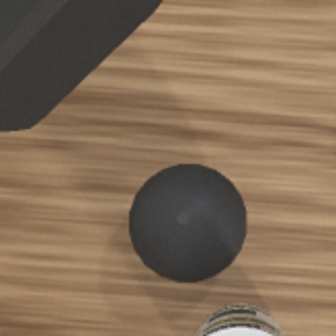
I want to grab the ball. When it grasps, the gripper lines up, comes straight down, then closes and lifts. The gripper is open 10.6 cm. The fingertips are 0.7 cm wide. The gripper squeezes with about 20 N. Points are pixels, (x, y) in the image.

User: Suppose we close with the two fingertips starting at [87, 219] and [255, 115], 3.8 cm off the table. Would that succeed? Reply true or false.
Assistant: false
